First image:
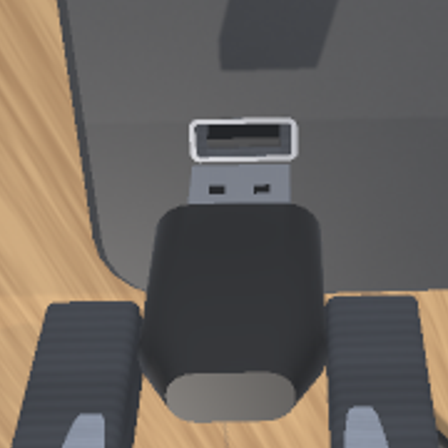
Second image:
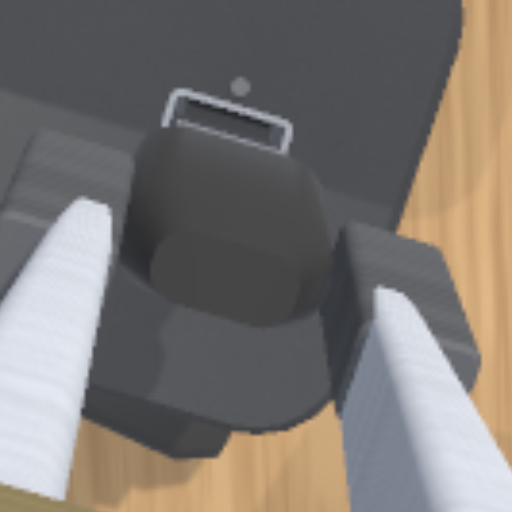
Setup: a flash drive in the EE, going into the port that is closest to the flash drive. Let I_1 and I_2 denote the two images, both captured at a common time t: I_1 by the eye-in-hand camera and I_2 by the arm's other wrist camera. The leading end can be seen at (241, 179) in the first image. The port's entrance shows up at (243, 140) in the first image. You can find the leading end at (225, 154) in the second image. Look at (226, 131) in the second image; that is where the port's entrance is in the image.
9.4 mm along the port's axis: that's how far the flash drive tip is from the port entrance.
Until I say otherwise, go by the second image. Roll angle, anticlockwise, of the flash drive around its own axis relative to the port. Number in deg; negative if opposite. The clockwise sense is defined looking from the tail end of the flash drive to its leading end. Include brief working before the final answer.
Across its leading end, its midline runs from (170, 138) to (280, 171)
Matched to the port, that would run from (170, 138) to (280, 171)
So it's rolled about 0°
Answer: 0
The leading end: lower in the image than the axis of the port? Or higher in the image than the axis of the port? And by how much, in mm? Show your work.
Leading end at (225, 154), port at (226, 131)
Gap along the axis ≈ 9.4 mm
Pushed straight in, it lands at (226, 132)
Its miss has a component of 0.7 px toward the bottom of the picture
Scale that way ≈ 8.89 px/mm
Offset = 0.7 / 8.89 = 0.1 mm
Answer: 0.1 mm lower
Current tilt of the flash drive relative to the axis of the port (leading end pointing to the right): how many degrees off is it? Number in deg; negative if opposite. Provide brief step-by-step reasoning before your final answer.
Leading end at (225, 154)
30 mm back along its center line: (225, 246)
If it were straight, that would be at (221, 245)
The difference has a component of 3.3 px to the right
At about 11.44 px/mm, that's 3.3 / 11.44 = 0.3 mm
Its tail end leans asin(0.3 / 30) = 1° that way, so its leading end points to the left
Answer: -1
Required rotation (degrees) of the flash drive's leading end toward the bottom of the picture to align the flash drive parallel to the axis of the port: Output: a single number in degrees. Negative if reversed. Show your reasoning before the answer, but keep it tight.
Leading end at (225, 154)
30 mm back along its center line: (225, 246)
If it were straight, that would be at (221, 245)
The difference has a component of 0.9 px toward the bottom of the picture
At about 10.99 px/mm, that's 0.9 / 10.99 = 0.1 mm
Its tail end leans asin(0.1 / 30) = 0° that way
Answer: 0
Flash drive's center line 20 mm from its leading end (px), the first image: (236, 278)
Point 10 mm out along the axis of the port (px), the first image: (242, 182)
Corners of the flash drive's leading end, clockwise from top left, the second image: (176, 118), (286, 151), (273, 191), (164, 158)
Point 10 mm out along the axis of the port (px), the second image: (225, 155)
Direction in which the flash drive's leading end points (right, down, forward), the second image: [0.00, -0.18, 0.98]
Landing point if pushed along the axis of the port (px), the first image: (243, 139)
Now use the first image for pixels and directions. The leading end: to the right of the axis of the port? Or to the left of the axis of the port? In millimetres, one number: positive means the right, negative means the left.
-0.1
